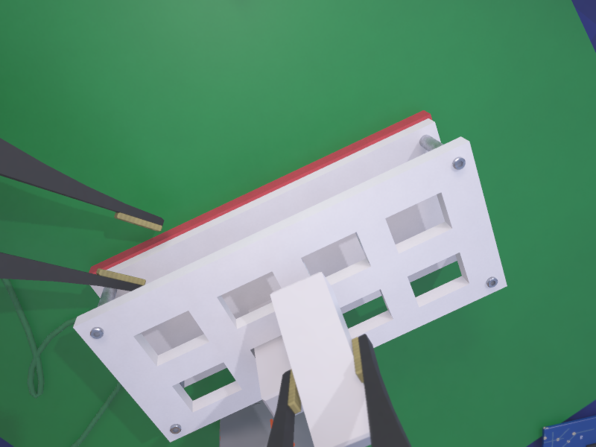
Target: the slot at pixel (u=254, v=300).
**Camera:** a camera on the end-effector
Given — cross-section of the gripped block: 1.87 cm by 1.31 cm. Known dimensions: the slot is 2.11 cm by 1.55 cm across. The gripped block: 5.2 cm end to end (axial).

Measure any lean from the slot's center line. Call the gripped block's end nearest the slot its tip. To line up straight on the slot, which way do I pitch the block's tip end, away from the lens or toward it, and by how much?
Away from the lens, 28°
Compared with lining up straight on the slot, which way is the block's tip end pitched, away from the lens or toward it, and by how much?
Toward the lens, 28°
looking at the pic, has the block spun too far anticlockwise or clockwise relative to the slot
anticlockwise
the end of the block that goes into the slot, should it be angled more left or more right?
right
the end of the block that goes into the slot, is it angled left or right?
left
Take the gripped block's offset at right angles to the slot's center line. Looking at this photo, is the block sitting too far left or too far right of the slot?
It's sitting too far right.
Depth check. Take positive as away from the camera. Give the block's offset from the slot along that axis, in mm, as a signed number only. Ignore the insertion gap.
-4
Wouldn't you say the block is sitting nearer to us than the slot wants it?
Yes
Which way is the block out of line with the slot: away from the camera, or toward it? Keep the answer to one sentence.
It is out of line toward the camera.
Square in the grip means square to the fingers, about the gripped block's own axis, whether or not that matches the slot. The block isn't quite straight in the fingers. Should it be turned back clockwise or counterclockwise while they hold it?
It should be turned back counterclockwise, 7 degrees.
